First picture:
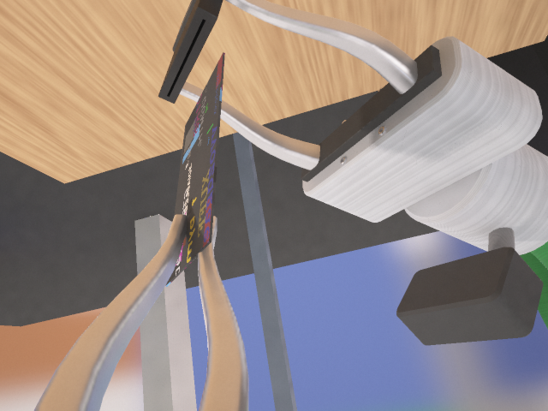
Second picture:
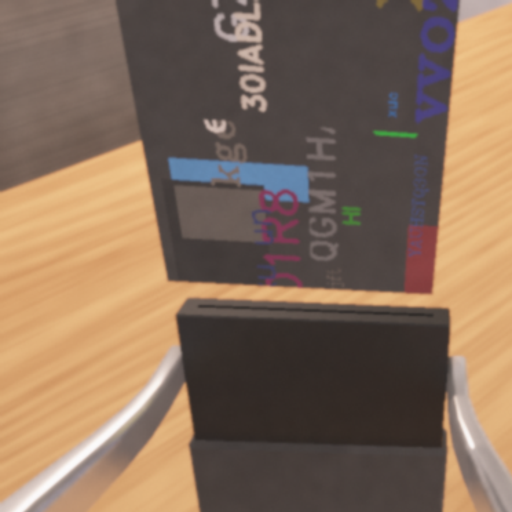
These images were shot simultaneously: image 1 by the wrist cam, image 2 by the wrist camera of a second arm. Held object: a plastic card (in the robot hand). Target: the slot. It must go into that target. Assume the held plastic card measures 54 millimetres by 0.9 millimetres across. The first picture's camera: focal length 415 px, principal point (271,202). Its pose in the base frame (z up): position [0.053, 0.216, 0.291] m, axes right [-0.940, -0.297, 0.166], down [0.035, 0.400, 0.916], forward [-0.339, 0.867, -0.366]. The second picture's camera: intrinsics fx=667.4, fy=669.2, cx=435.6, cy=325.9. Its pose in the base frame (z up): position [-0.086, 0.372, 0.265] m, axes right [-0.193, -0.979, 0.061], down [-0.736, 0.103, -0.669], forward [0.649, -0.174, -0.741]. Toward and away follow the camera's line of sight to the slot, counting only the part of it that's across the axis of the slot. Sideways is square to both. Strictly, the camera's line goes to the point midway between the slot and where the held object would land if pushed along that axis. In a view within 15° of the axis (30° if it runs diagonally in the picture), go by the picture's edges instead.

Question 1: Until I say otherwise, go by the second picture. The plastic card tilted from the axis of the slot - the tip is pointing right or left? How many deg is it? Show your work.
Tip at (302,287)
50 mm back along its center line: (290,29)
If it were straight, that would be at (289,22)
The difference has a component of 1.6 px right
At about 6.15 px/mm, that's 1.6 / 6.15 = 0.3 mm
Its back end leans asin(0.3 / 50) = 0° that way
So: 0°
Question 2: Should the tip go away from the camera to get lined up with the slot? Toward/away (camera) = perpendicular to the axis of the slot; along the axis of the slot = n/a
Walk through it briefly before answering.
The second picture: tip at (302,287), slot at (316,310)
The first picture: tip at (202,92), slot at (184,62)
Let g be the gap along the axis, d the offset away from the second picture's camera, and s the offset to the right in the second picture
s ≈ -2.9 mm
In the second picture it looks 4.8 mm out along the axis: 0.89 g + 0.46 d = 4.8
In the first picture it looks 12.4 mm across the axis (right is positive): -1.0 d - 0.09 s = 12.4
Solving: g = 11.7 mm, d = -12.1 mm
So: yes
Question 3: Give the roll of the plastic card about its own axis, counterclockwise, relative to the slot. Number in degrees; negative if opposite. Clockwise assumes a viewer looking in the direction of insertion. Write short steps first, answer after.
Across its tip, its midline runs from (175,281) to (425,293)
Matched to the slot, that would run from (176,279) to (425,295)
So it's rolled about 1° counterclockwise
So: +1
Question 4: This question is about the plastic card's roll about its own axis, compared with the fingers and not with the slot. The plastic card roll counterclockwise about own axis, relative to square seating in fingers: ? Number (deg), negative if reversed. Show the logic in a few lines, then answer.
Across its tip, its midline runs from (175,281) to (425,293)
Square in the fingers, that would run from (171,311) to (415,267)
So it's rolled about 24° clockwise
So: -24
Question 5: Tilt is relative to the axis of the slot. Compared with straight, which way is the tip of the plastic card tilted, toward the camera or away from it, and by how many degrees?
Away from the camera, 8°
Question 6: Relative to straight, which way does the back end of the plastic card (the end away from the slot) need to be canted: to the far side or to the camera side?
Far side
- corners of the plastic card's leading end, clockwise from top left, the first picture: (221,54), (223,54), (187,124), (185,123)
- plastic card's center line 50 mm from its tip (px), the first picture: (193,184)
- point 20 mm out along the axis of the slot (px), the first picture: (173,92)
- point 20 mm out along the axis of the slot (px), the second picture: (313,228)
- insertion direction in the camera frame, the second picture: [-0.05, 0.87, 0.48]
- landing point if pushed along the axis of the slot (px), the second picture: (304,337)
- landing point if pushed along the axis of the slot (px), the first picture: (208,75)
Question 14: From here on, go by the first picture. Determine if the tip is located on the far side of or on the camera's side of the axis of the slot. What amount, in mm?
far side, 2.3 mm
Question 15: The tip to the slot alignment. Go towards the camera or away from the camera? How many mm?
towards, 2.3 mm
